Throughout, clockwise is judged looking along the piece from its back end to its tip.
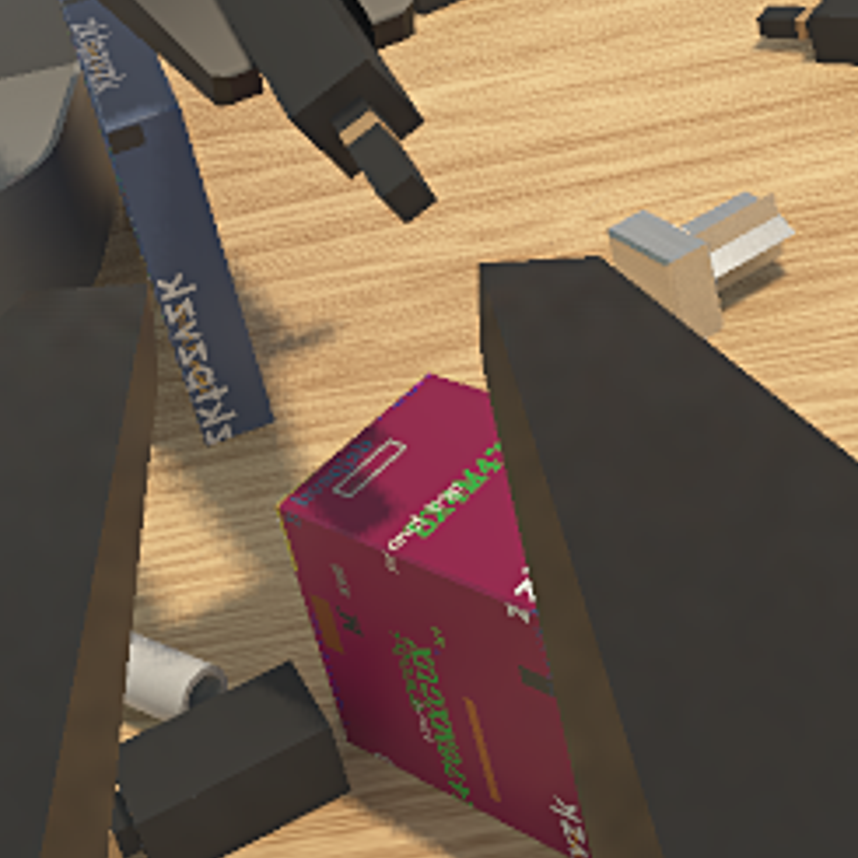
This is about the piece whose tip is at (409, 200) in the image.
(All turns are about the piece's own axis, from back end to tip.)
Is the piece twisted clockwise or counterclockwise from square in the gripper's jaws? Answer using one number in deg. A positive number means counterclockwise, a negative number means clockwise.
-25
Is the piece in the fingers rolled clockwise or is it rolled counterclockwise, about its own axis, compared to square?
clockwise
